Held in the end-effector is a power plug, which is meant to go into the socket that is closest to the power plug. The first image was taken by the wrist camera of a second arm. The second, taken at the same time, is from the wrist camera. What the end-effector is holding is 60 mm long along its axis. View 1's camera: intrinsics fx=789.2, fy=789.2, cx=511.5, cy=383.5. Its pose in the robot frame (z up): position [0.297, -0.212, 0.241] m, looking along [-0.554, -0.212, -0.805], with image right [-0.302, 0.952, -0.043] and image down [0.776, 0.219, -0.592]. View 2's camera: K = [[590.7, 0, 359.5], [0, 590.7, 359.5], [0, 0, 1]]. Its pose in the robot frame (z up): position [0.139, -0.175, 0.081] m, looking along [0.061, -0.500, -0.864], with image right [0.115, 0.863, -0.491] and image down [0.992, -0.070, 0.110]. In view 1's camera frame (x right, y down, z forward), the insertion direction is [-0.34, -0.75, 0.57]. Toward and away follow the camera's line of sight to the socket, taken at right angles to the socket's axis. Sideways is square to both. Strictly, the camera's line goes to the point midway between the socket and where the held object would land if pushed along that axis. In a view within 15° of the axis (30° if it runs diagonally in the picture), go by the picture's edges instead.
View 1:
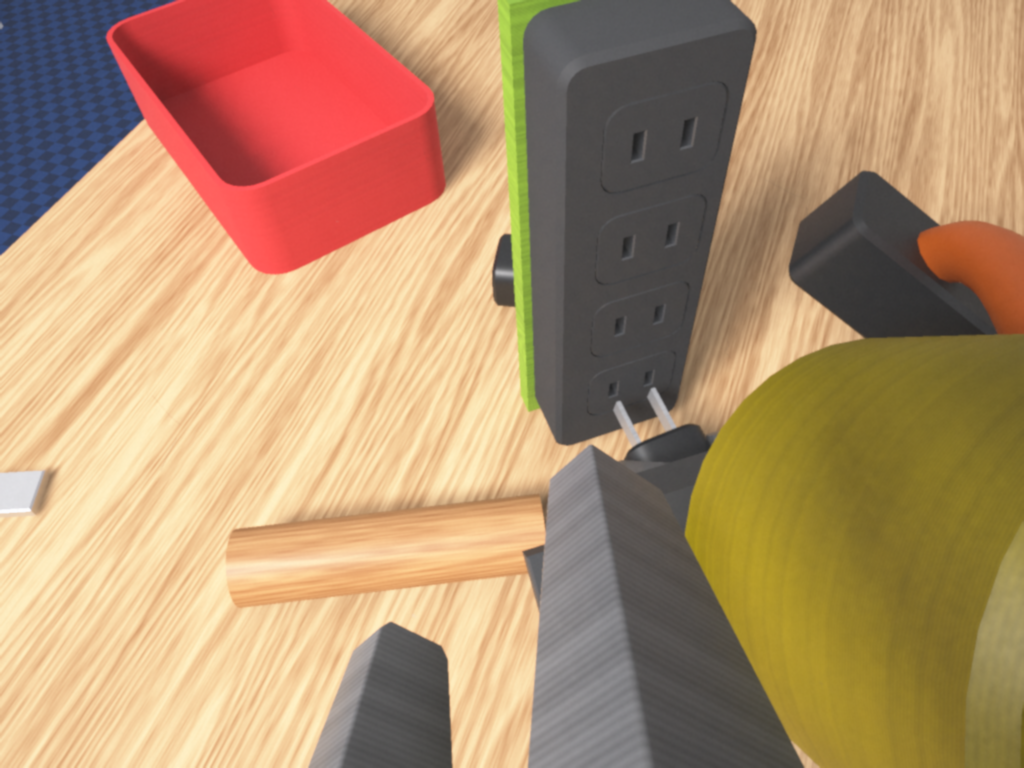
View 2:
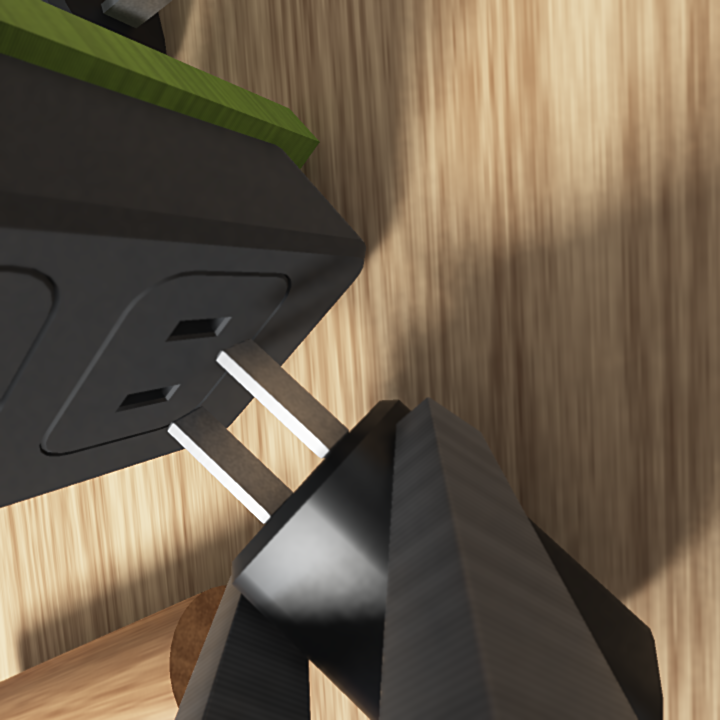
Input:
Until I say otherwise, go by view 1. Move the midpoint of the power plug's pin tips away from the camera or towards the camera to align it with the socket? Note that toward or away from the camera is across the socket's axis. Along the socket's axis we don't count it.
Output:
Towards

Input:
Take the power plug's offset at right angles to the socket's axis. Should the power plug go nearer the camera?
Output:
Yes

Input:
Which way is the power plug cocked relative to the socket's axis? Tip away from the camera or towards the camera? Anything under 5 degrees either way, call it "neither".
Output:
Towards

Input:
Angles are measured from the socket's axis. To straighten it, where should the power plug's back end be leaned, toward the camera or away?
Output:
It should be leaned toward the camera.

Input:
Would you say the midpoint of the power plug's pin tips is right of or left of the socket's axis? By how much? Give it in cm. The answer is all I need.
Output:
0.16 cm left

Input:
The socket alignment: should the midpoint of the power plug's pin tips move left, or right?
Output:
Right
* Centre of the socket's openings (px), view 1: (631, 384)
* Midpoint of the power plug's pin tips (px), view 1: (633, 398)
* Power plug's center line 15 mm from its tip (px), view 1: (654, 437)
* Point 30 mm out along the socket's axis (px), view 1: (672, 457)
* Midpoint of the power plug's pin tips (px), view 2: (207, 383)
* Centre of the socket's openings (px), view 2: (173, 364)
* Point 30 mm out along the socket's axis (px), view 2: (322, 573)
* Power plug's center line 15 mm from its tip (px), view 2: (294, 465)
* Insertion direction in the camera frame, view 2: [-0.61, -0.75, 0.25]
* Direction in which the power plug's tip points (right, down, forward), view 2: [-0.74, -0.67, 0.09]
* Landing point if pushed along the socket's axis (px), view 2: (193, 363)
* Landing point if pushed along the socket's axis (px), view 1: (629, 390)

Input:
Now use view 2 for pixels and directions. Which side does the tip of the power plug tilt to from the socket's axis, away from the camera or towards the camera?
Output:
Towards

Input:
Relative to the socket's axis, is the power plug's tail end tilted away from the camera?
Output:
Yes
